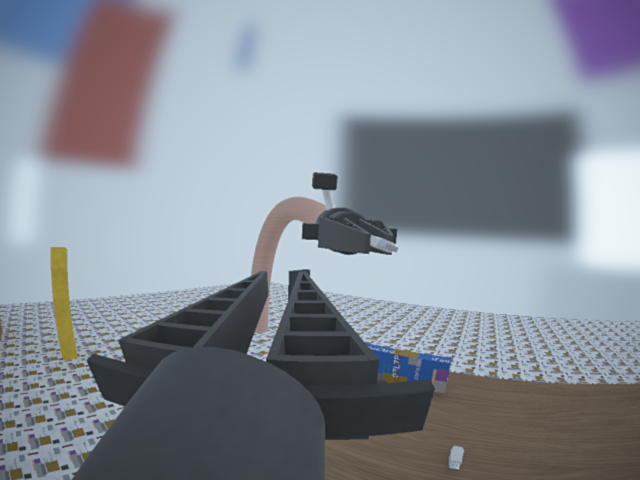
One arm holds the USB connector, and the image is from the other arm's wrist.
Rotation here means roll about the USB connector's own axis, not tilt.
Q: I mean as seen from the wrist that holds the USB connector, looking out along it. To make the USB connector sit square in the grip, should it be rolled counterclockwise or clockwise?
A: Clockwise

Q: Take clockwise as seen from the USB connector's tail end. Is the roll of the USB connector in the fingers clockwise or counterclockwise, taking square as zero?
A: Counterclockwise

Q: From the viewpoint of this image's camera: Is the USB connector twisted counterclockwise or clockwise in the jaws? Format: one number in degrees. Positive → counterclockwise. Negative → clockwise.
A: -19

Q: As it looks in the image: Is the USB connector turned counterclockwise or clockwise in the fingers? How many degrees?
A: Clockwise, 19°
